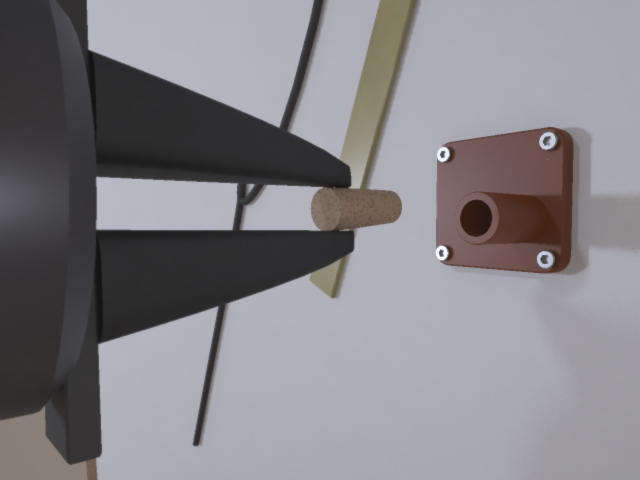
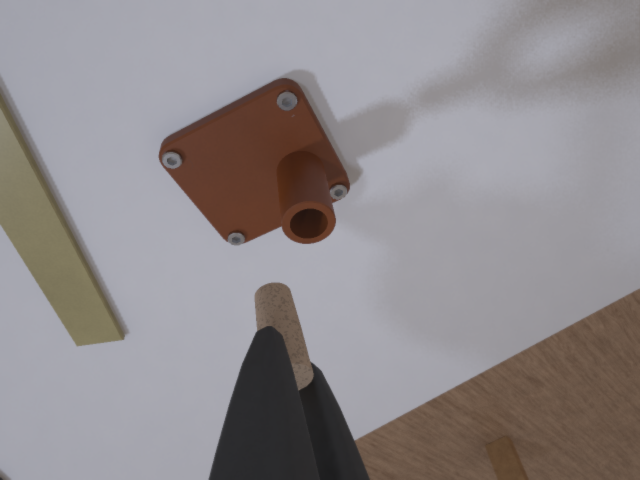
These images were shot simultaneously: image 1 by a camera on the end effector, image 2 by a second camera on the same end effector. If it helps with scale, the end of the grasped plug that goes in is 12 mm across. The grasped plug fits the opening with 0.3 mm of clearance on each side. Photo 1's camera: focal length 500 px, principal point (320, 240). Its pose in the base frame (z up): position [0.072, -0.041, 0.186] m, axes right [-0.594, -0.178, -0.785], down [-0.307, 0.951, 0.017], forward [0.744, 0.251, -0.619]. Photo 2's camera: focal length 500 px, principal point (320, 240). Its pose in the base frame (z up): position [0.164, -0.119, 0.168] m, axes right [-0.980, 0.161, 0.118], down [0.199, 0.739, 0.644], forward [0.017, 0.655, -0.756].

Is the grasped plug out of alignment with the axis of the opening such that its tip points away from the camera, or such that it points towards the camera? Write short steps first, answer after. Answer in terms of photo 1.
If it were straight, the grasped plug would be seen about 44° from end-on
It's seen about 40° from end-on
Its tail end leans 44 - 40 = 4° towards the camera, so its tip points away from the camera
=> Away
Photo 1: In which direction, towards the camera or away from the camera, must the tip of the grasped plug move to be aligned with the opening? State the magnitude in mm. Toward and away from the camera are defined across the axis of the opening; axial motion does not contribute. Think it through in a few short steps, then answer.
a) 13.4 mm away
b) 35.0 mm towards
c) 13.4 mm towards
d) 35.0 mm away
Photo 1: tip at (389, 206), opening at (475, 218)
Photo 2: tip at (272, 295), opening at (308, 223)
Let g be the gap along the axis, d the offset away from photo 1's camera, and s the offset downward in photo 1
s ≈ -3.0 mm
In photo 1 it looks 27.1 mm out along the axis: 0.57 g + 0.82 d + 0.01 s = 27.1
In photo 2 it looks -13.7 mm across the axis (right is positive): -0.96 d + 0.29 s = -13.7
Solving: g = 28.4 mm, d = 13.4 mm
=> c
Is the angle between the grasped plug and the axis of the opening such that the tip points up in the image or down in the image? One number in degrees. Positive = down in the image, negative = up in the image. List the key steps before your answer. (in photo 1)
Tip at (389, 206)
20 mm back along its center line: (345, 208)
If it were straight, that would be at (342, 205)
The difference has a component of 3.5 px down in the image
At about 3.34 px/mm, that's 3.5 / 3.34 = 1.0 mm
Its tail end leans asin(1.0 / 20) = 3° that way, so its tip points up in the image
=> -3
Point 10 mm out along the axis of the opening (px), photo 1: (457, 217)
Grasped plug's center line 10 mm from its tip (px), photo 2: (277, 321)
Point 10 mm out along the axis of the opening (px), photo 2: (312, 243)
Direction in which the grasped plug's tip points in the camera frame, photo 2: [-0.20, -0.65, 0.73]
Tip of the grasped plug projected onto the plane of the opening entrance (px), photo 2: (268, 233)
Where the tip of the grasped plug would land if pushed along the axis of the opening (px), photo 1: (444, 208)
